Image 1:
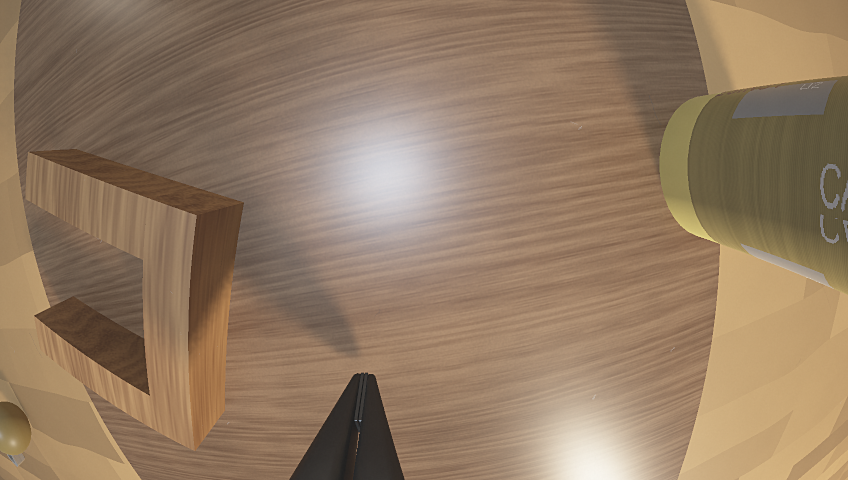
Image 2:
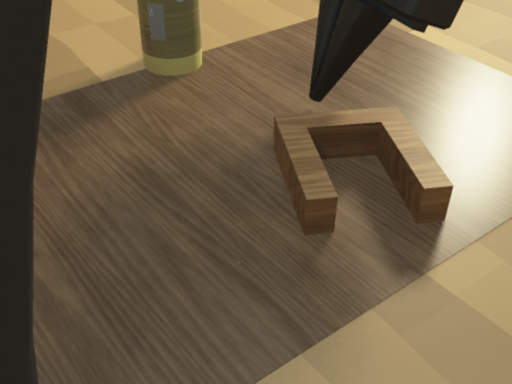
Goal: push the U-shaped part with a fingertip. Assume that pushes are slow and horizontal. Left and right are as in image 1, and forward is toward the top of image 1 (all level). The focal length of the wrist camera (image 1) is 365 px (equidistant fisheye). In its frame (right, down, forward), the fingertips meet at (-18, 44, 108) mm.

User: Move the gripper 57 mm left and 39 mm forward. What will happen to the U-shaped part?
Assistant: It slides, and turns counterclockwise by about 10° (seen from above).

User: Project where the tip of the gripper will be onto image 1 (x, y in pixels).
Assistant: (189, 255)
